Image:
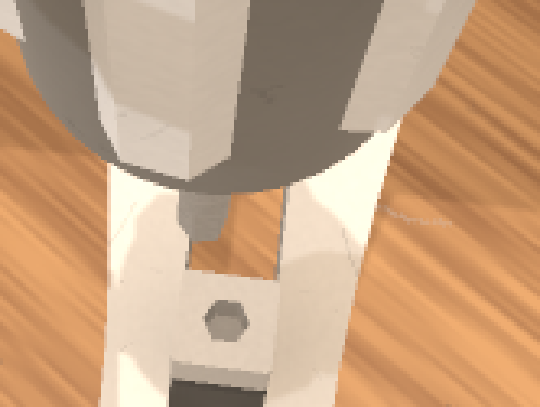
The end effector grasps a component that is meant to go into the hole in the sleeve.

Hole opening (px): [226, 320]
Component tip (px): [202, 220]
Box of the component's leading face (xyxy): [179, 197, 226, 242]
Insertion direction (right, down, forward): [-0.02, 0.52, 0.85]
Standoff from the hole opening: 21 mm
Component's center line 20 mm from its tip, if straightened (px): [210, 117]
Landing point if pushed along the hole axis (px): [196, 300]
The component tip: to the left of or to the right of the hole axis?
Left
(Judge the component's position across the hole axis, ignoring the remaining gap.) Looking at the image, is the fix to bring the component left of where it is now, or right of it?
The fix is to bring it right.
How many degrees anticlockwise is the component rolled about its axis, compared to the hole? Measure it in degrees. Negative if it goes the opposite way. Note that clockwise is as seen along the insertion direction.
+14
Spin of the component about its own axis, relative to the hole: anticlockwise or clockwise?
Anticlockwise
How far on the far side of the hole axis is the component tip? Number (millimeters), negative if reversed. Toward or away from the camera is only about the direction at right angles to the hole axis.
+1
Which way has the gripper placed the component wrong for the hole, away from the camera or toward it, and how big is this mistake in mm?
Away from the camera, 1 mm.
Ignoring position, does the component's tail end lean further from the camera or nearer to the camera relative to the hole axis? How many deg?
7 degrees nearer
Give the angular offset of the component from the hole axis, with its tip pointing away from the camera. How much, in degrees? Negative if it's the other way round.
+7
